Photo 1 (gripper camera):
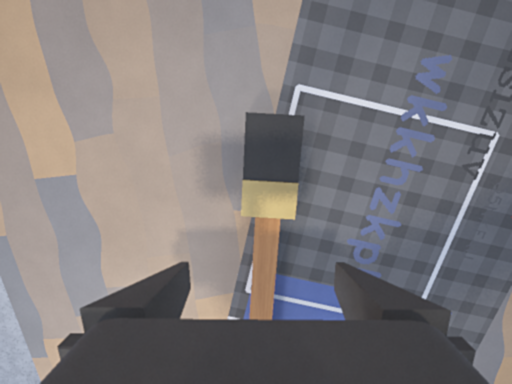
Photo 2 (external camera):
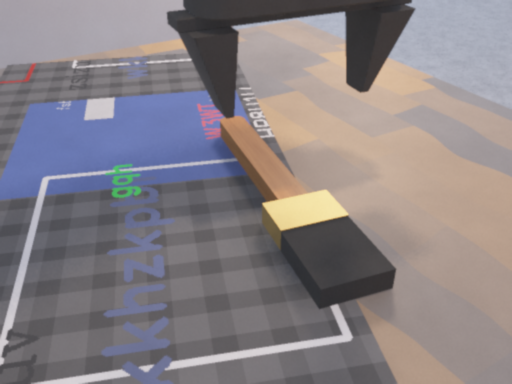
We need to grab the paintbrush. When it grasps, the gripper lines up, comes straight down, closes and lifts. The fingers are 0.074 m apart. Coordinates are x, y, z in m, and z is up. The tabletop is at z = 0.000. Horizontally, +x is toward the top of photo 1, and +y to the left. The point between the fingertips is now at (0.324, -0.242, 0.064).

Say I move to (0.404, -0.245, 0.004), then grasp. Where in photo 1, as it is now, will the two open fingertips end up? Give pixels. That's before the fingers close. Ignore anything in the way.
(213, 121) and (320, 120)

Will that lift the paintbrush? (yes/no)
yes
